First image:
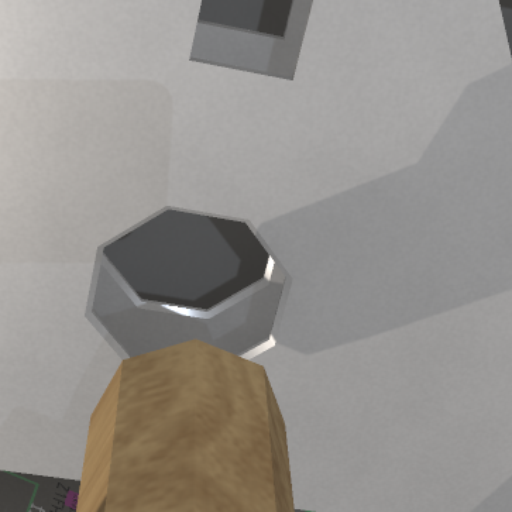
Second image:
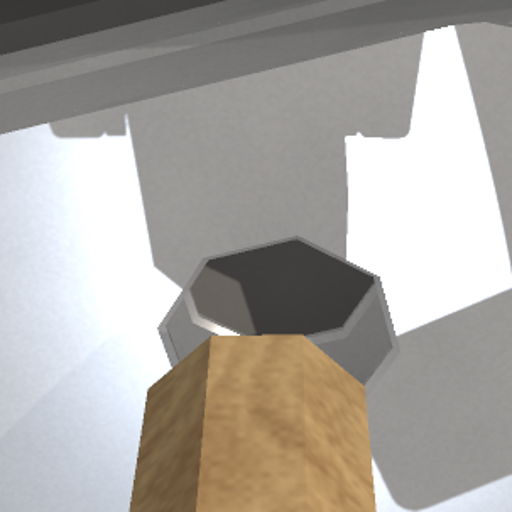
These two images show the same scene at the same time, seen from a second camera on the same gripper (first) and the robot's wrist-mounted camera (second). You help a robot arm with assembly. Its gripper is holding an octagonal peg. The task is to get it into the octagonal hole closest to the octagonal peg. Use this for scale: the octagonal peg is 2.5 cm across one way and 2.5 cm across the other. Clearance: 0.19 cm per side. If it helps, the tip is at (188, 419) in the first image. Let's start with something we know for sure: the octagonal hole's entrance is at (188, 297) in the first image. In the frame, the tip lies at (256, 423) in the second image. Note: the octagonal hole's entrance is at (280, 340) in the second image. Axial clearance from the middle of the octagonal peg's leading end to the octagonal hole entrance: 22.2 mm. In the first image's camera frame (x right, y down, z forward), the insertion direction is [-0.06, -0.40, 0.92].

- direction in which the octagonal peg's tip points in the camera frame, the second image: [-0.06, -0.40, 0.92]
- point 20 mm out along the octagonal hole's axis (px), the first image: (186, 377)
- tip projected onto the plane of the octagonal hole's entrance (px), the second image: (259, 310)

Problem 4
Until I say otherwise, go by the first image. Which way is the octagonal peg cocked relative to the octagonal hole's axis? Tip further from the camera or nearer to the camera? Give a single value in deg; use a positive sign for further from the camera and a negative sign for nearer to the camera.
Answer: 0.0
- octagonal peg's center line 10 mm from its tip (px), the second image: (255, 485)
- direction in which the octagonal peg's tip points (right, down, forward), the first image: [-0.06, -0.40, 0.92]
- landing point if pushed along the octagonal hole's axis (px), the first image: (190, 327)

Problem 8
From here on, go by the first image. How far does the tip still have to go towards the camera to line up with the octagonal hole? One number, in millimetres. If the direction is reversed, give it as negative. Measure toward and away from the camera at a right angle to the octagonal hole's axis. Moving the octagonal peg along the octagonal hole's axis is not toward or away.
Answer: 5.6

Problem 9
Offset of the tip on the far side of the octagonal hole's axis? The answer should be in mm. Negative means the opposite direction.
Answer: 5.6
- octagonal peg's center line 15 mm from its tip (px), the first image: (187, 498)
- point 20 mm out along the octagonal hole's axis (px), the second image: (280, 442)
